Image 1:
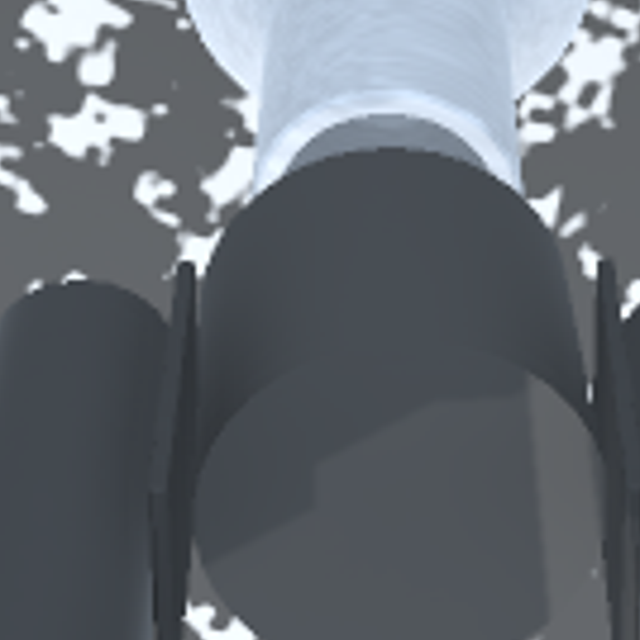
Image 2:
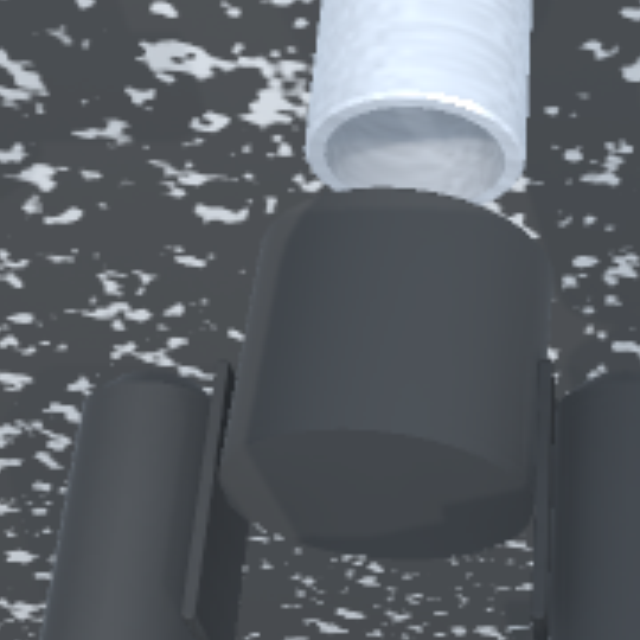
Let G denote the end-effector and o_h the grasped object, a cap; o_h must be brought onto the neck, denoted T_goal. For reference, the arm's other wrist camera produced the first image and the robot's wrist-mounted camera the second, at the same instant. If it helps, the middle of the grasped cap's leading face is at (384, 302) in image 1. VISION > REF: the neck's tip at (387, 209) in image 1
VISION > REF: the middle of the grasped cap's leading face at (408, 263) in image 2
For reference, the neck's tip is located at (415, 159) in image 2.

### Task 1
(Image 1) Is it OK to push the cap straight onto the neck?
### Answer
Not yet. Tilt the cap's tail end 3 deg to the left, pivoting on its leading end. Then guide it straight on.

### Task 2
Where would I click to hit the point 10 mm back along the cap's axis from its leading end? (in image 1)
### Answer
(395, 436)

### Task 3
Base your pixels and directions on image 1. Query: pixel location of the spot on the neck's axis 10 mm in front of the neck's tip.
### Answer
(386, 329)

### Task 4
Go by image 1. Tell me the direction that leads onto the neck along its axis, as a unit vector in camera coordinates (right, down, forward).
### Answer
[-0.01, -0.36, 0.93]

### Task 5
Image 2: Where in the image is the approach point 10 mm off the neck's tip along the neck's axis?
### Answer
(404, 298)

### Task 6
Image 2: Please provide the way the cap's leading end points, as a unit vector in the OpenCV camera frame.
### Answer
[0.05, -0.83, 0.56]

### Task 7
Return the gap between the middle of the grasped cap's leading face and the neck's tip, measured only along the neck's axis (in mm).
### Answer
7.7 mm

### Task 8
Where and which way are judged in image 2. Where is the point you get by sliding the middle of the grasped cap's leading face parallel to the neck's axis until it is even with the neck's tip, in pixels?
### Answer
(416, 157)

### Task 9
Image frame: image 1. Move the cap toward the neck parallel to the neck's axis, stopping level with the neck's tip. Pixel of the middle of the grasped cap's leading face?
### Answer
(384, 212)

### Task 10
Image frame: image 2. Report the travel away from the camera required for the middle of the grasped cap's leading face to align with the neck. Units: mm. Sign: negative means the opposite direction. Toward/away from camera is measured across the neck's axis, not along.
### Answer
0.2
